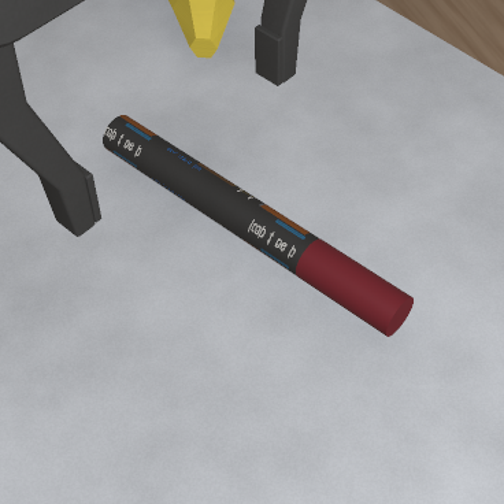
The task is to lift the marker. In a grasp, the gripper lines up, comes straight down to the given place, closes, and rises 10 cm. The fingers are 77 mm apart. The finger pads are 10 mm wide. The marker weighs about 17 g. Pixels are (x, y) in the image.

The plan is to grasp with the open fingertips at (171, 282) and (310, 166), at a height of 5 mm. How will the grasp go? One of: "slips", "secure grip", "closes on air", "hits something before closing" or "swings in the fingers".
secure grip
